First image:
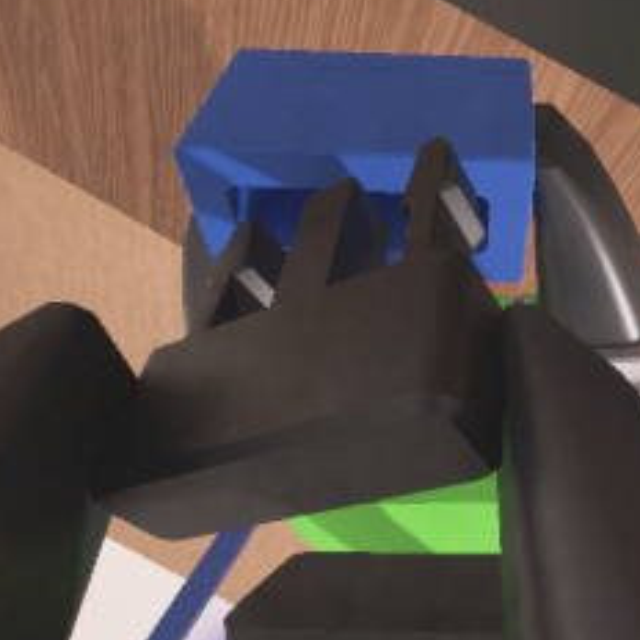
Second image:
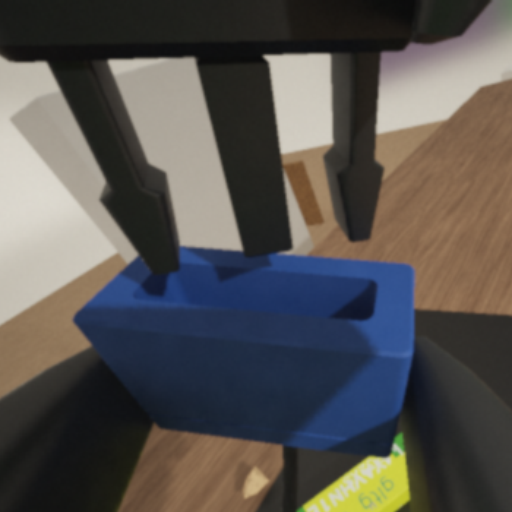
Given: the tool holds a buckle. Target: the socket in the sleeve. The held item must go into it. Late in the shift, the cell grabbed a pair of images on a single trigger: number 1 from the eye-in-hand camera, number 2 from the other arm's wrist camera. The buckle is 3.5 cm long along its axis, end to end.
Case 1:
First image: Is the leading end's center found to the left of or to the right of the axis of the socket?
Left
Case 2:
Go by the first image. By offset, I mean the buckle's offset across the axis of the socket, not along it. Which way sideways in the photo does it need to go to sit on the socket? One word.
right
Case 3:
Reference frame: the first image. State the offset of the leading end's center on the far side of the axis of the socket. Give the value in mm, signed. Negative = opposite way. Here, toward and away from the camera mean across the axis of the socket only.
-4.6
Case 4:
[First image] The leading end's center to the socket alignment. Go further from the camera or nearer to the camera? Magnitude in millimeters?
4.6 mm further
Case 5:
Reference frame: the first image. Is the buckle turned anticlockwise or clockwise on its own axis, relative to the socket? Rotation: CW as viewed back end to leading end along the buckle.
Anticlockwise
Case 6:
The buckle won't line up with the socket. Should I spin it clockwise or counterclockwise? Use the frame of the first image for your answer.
Spin it 26.8° clockwise.
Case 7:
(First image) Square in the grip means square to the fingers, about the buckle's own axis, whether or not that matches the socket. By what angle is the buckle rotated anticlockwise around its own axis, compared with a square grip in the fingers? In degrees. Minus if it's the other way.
26.7
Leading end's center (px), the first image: (351, 209)
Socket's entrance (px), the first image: (359, 221)
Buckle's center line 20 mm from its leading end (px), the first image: (316, 343)
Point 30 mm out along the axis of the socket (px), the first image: (307, 426)
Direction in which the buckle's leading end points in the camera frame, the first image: [0.05, -0.76, 0.65]
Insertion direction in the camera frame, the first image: [0.06, -0.75, 0.66]
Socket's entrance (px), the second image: (257, 288)
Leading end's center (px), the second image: (265, 241)
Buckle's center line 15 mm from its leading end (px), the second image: (238, 102)
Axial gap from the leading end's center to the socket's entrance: 4.2 mm
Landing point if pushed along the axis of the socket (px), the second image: (270, 268)
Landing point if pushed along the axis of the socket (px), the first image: (357, 187)
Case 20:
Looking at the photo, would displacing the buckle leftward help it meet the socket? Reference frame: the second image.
Yes
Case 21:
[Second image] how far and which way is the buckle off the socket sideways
2.3 mm right
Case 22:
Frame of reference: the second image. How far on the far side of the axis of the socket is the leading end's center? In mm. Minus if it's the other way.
4.2
